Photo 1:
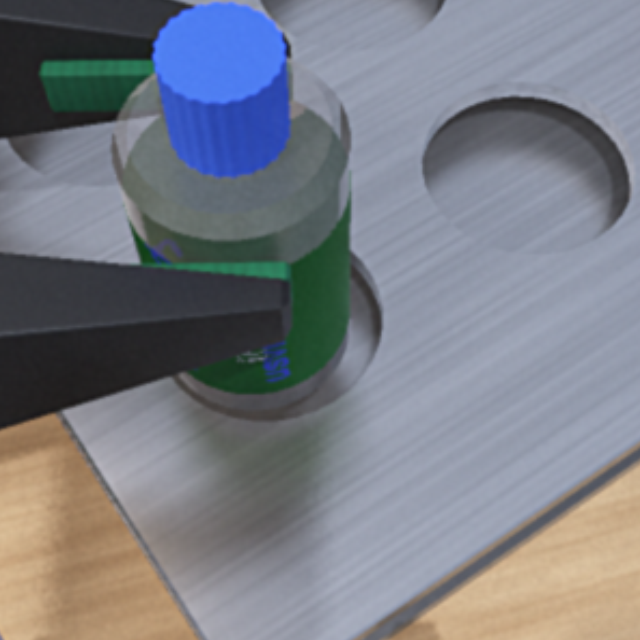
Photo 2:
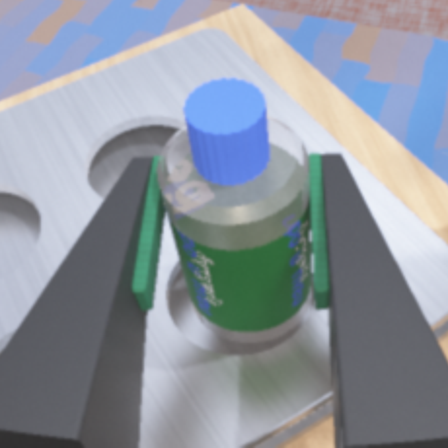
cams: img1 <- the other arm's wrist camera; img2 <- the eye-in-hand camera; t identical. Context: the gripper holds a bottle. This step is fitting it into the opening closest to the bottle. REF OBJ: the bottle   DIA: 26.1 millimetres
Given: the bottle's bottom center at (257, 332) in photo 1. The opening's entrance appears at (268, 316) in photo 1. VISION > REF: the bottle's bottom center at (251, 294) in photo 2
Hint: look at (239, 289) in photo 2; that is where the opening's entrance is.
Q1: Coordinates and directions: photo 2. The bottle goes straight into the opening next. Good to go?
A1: Not yet. Move the bottle 2.4 mm left. Then guide it straight in.
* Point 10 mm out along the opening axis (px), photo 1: (264, 280)
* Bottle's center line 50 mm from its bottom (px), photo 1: (226, 102)
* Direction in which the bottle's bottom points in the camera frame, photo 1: [-0.01, 0.46, 0.89]
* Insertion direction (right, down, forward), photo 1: [-0.01, 0.46, 0.89]
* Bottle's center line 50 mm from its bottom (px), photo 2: (229, 139)
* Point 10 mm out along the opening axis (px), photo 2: (235, 265)
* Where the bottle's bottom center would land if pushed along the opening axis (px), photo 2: (251, 295)
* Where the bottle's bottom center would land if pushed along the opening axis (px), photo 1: (257, 333)
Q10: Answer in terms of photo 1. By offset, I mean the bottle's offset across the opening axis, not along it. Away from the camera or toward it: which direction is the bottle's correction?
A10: Away from the camera.
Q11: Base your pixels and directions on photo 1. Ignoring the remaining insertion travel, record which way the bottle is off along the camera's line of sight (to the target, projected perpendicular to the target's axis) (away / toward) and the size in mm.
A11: Toward, 2.4 mm
